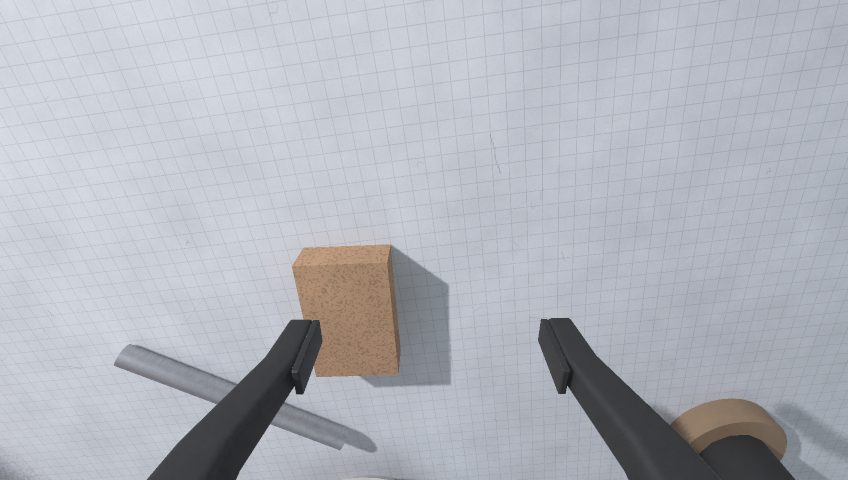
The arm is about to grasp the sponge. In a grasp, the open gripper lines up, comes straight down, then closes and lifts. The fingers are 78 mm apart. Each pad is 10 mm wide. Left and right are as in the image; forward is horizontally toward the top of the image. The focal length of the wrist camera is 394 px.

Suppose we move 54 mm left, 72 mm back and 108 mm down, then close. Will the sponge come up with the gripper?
Yes

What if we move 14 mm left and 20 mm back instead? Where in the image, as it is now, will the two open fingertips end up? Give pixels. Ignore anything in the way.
(291, 372) and (495, 372)

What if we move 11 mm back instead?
(323, 354) and (533, 354)
